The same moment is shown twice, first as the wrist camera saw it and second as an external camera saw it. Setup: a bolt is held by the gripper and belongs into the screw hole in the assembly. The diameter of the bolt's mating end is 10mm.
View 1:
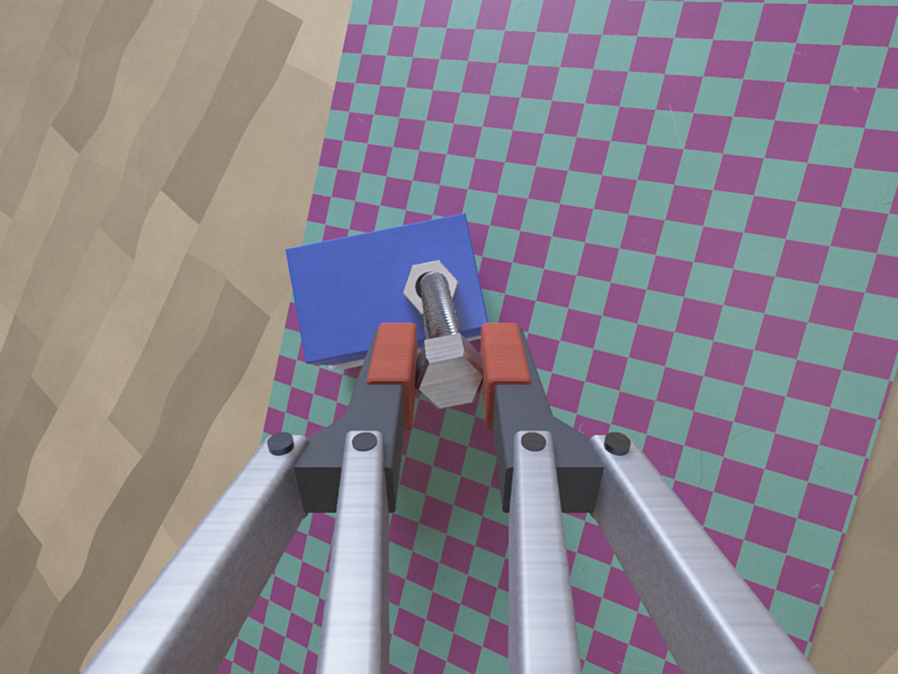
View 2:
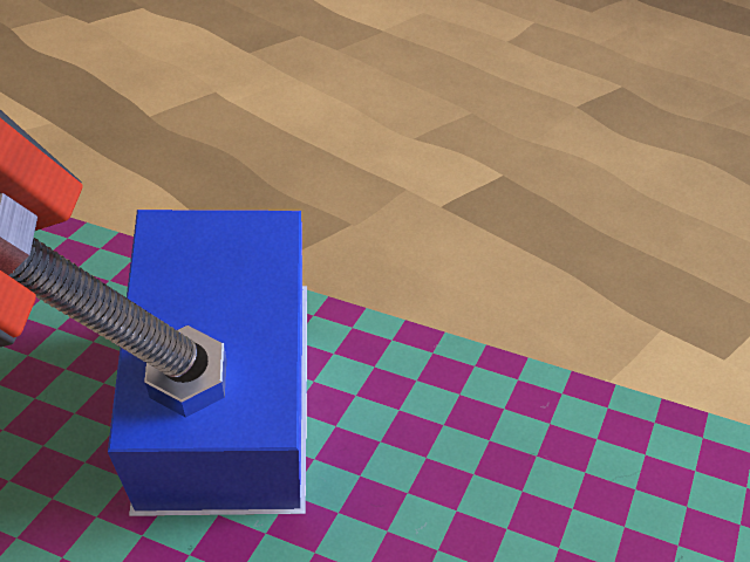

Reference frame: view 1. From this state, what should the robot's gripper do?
Swing the bolt's tail end 5° to the left and 33° toward the top of the picture, pivoting on its tip. Move the bolt 1.5 mm to the left. Then slide it straight in.
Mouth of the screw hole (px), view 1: [430, 286]
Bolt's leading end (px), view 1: [434, 284]
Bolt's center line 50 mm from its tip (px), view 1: [446, 358]
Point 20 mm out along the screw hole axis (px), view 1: [428, 275]
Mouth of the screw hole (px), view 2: [184, 361]
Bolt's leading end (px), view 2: [181, 358]
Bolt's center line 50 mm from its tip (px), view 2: [13, 253]
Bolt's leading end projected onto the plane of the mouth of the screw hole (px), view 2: [183, 367]
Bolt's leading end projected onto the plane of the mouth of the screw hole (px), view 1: [434, 286]
